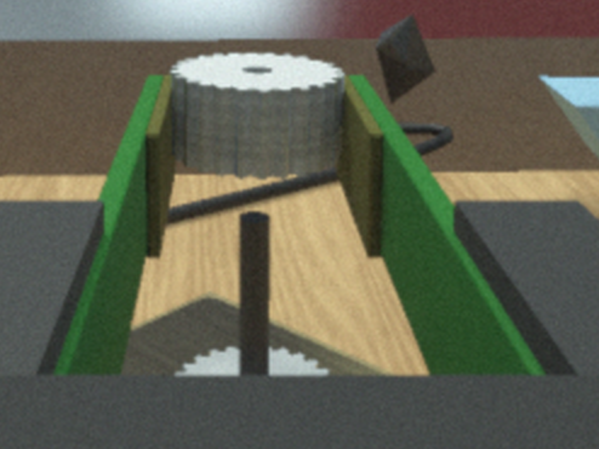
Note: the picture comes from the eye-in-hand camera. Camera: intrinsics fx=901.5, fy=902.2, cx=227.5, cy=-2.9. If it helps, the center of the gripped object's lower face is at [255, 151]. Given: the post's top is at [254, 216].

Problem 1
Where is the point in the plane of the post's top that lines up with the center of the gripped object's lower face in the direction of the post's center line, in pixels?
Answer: [255, 206]
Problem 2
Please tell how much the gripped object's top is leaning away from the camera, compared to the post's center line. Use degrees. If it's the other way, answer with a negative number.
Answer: 0
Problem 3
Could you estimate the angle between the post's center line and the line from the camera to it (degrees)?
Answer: 69°
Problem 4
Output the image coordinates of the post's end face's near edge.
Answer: [254, 222]
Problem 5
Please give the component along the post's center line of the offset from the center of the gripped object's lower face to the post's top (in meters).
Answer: 0.0108 m
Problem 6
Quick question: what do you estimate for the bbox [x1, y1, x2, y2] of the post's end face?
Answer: [238, 211, 270, 222]
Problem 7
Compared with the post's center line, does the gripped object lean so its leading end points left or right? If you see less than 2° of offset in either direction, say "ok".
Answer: ok
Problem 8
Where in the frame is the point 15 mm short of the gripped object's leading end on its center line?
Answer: [257, 73]
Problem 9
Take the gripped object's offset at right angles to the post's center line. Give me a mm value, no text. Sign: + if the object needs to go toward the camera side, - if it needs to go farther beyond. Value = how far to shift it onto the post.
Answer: 5.4
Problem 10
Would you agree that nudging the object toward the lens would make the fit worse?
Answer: No
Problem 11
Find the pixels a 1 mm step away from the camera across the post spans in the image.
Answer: 2.0
